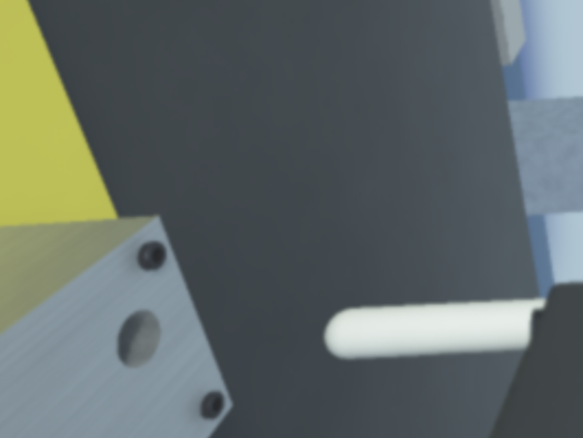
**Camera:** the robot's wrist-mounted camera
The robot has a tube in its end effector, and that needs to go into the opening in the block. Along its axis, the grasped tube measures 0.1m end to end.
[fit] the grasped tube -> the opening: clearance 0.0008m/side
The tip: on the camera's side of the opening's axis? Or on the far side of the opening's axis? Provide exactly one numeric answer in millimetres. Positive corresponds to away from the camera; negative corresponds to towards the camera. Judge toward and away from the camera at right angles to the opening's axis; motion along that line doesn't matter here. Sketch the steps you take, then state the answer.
Tip at [327, 334], opening at [139, 338]
Gap along the axis ≈ 34.8 mm
Pushed straight in, it lands at [138, 347]
Its miss has a component of 0.3 px towards the camera
Scale that way ≈ 4.22 px/mm
Offset = 0.3 / 4.22 = 0.1 mm
Final answer: -0.1
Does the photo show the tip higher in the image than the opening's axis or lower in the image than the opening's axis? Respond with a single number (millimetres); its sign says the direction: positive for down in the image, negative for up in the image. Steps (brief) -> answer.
Tip at [327, 334], opening at [139, 338]
Gap along the axis ≈ 34.8 mm
Pushed straight in, it lands at [138, 347]
Its miss has a component of 8.6 px down in the image
Scale that way ≈ 5.8 px/mm
Offset = 8.6 / 5.8 = 1.5 mm
Final answer: +1.5
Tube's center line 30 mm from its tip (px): [492, 326]
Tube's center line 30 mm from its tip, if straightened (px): [491, 323]
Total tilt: 1 deg
